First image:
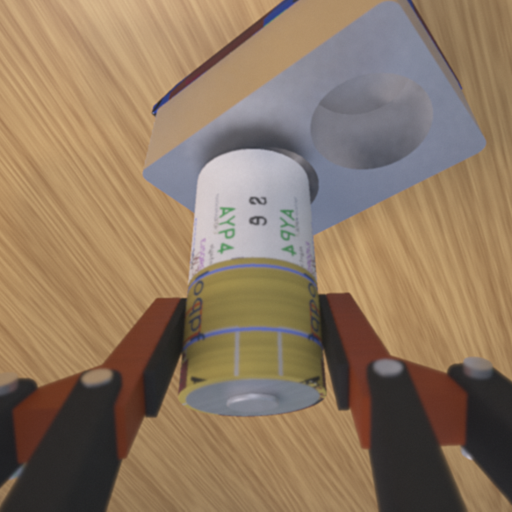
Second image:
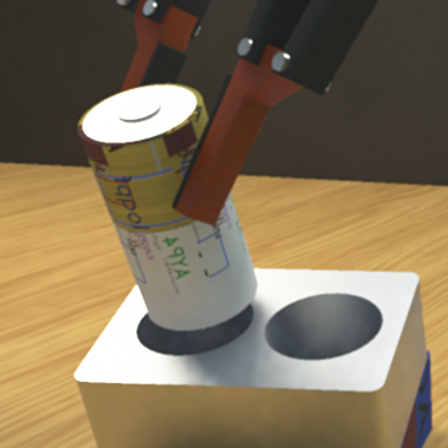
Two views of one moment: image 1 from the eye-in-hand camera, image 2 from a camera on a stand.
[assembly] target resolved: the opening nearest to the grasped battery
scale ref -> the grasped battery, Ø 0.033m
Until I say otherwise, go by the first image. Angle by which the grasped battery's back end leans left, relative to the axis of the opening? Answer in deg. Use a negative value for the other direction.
0

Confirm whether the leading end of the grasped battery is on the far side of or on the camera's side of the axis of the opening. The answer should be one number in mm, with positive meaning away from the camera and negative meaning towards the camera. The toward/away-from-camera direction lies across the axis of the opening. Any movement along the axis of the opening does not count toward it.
-6

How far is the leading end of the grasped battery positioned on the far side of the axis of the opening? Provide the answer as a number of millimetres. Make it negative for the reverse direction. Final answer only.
-6

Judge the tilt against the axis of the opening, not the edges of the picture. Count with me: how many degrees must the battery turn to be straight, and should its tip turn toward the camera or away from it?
6 degrees, away from the camera.

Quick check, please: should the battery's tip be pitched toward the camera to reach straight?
No

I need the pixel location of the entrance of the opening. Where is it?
[264, 187]

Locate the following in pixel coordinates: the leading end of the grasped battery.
[253, 185]

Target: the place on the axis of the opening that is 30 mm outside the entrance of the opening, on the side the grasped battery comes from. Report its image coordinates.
[265, 267]

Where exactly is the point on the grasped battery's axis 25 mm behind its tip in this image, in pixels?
[253, 258]

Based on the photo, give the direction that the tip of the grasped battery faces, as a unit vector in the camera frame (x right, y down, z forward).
[-0.04, -0.80, 0.60]

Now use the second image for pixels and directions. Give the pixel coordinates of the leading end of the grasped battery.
[203, 296]

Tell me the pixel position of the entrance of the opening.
[195, 321]

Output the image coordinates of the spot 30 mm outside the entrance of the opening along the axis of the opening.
[174, 232]

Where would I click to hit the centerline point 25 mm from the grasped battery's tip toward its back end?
[179, 226]

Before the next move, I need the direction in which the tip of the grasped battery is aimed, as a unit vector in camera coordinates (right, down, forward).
[0.12, 0.78, 0.61]

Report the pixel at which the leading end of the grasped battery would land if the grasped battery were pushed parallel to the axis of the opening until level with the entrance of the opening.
[206, 309]

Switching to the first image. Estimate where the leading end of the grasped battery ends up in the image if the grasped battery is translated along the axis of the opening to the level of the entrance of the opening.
[253, 174]

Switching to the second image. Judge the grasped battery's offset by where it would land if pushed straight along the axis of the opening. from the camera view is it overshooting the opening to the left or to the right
to the right

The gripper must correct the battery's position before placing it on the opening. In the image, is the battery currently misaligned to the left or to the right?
To the right
